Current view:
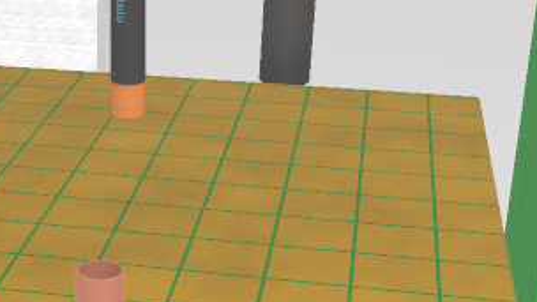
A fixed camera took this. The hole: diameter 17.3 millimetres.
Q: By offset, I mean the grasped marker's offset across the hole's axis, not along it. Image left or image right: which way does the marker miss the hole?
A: Image right
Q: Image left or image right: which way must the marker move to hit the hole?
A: Image left
